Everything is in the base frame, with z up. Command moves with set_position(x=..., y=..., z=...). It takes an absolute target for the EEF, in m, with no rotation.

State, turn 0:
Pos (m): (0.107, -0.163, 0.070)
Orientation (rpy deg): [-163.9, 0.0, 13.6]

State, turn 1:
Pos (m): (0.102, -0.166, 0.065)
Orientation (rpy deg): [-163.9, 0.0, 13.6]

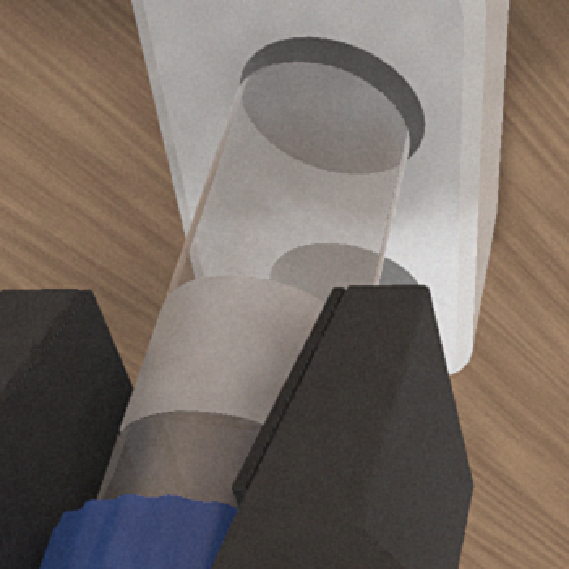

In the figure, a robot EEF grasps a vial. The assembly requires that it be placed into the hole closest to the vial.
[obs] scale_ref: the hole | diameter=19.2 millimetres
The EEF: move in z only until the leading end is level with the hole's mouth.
set_position(x=0.102, y=-0.166, z=0.063)

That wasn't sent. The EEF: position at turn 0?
(0.107, -0.163, 0.070)
